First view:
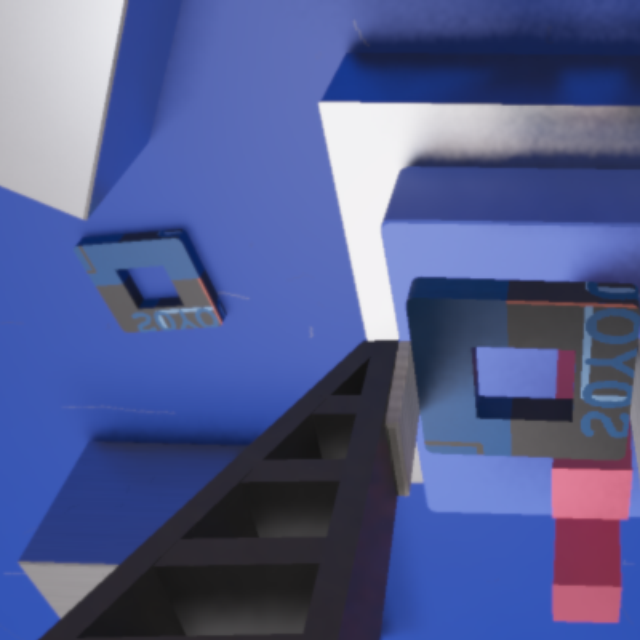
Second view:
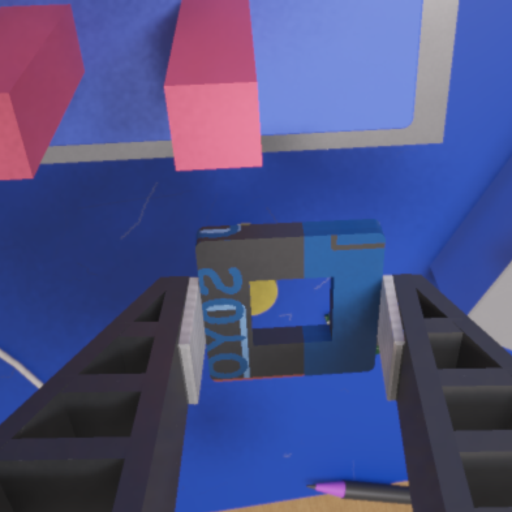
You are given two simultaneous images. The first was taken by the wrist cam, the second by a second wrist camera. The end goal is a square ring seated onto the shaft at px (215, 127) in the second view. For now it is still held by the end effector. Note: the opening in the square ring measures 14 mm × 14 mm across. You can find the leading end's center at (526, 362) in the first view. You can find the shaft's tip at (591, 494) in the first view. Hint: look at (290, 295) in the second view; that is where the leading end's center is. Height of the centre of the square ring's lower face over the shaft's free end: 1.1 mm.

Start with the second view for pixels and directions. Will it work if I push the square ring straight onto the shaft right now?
No. Move the square ring 10 mm to the left and 31 mm toward the viewer. Then guide it straight on.
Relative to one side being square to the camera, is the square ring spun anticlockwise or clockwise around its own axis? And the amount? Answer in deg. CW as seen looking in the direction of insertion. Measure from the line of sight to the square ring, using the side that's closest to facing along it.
Clockwise, 5°
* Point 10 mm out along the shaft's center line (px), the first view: (591, 544)
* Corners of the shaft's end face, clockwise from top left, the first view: (552, 468), (632, 470), (627, 519), (552, 517)
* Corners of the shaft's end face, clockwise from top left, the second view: (164, 86), (257, 82), (262, 165), (176, 170)
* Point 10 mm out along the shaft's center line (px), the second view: (214, 157)
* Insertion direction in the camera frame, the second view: [-0.10, -0.60, 0.79]
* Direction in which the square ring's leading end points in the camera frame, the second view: [-0.10, -0.60, 0.79]
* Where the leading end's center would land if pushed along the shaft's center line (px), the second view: (289, 291)
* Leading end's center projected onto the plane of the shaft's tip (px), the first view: (526, 357)
